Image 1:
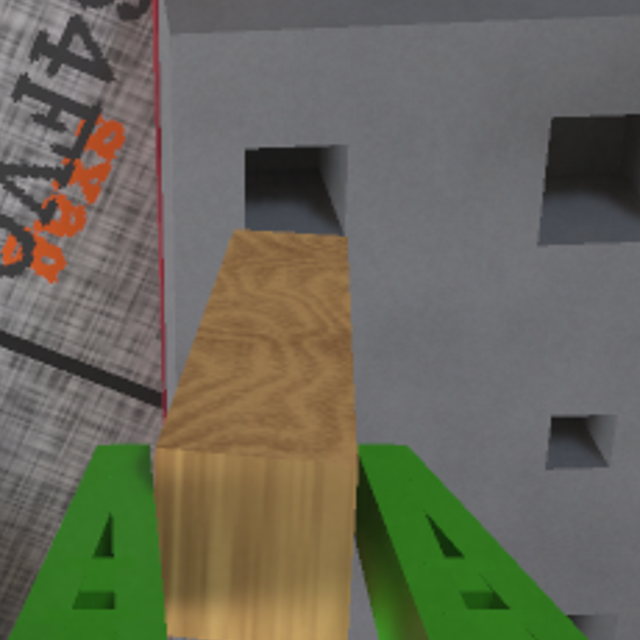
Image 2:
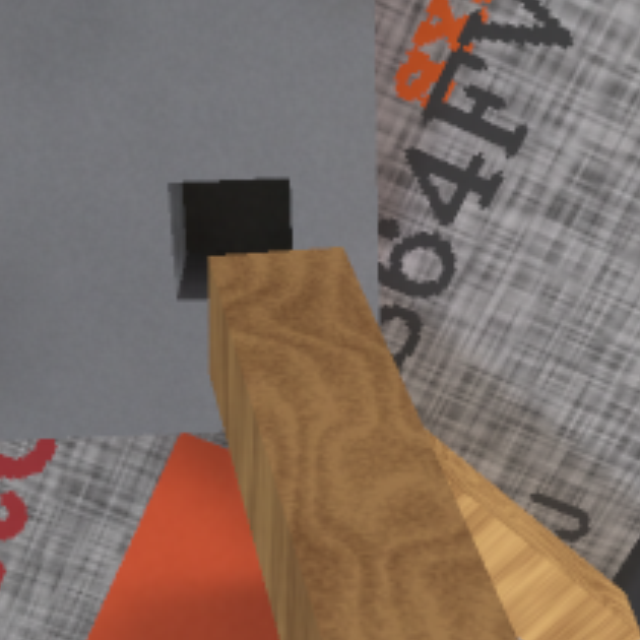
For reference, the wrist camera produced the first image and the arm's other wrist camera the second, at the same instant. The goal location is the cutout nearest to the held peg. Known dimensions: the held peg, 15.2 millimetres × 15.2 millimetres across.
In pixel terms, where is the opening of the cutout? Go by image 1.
(295, 192)
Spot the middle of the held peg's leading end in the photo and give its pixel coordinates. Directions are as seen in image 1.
(287, 287)
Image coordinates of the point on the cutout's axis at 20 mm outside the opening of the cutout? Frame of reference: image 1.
(316, 254)
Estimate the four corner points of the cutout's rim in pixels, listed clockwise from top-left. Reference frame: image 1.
(245, 148), (348, 144), (344, 235), (244, 239)
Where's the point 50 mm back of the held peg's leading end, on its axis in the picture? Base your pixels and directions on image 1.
(270, 411)
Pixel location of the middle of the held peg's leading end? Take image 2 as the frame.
(274, 310)
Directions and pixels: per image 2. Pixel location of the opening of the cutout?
(232, 240)
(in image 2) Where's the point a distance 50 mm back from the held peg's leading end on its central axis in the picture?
(380, 615)
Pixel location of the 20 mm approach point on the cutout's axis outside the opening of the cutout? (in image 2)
(227, 280)
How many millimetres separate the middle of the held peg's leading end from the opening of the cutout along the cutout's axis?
30 mm
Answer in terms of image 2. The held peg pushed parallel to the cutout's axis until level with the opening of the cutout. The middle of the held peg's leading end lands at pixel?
(274, 244)
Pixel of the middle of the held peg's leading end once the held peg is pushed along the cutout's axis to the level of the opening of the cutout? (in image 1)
(260, 189)
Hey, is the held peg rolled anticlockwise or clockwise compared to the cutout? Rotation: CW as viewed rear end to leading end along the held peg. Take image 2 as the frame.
Clockwise
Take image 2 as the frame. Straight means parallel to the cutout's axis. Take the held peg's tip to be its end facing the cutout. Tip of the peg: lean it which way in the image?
Right
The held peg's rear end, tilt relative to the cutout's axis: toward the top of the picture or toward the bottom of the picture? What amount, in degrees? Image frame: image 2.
Down, 16°
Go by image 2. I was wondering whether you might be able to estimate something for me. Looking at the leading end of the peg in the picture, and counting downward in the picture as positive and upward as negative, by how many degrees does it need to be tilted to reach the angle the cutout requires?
+16°
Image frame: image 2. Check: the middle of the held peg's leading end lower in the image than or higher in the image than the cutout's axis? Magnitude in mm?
Lower, 1 mm
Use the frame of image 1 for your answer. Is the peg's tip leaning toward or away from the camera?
It's leaning away from the camera.
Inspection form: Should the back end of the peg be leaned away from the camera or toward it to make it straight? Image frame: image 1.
The back end should be leaned 18° away from the camera.
